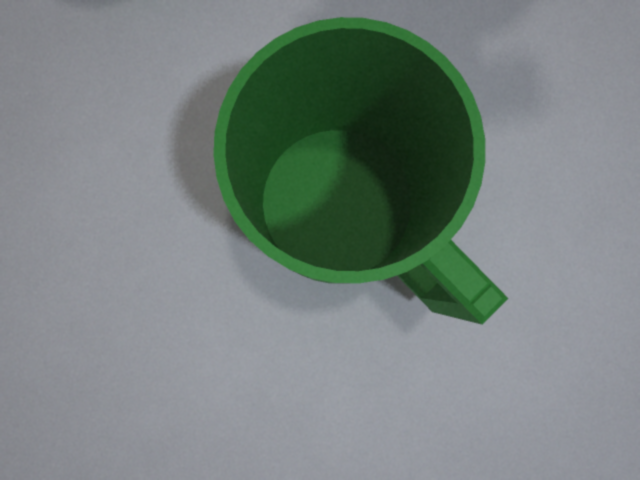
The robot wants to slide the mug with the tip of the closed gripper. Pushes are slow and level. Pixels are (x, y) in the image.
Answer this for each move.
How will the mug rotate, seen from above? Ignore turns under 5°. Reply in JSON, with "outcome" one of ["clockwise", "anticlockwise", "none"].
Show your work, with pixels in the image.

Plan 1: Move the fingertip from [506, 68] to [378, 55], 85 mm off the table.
Center of mass: [350, 196]
Looking along the push, its line passes 41 mm right of the center of mass.
Pushing on the right turns it counterclockwise.
Answer: {"outcome": "anticlockwise"}
